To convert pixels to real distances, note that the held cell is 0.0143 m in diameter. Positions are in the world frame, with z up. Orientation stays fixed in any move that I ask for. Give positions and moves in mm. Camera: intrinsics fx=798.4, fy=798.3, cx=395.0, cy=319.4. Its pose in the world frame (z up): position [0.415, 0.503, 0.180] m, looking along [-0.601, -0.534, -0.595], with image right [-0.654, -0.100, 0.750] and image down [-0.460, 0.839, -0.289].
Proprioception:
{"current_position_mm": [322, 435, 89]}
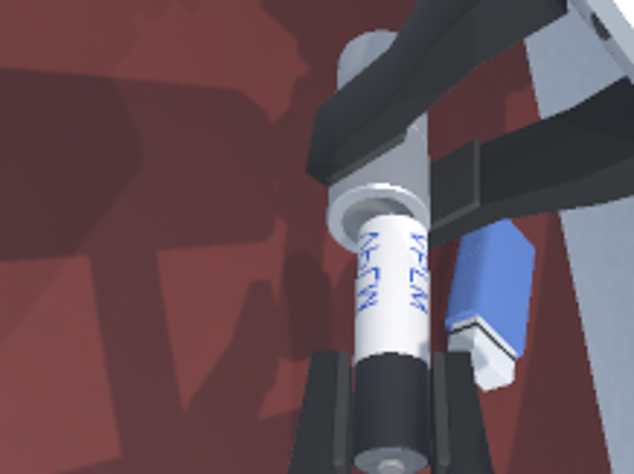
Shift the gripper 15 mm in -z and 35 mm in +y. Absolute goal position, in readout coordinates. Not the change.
[322, 470, 74]
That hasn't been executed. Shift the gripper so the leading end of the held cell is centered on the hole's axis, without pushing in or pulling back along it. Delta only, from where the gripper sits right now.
[-2, 1, -5]
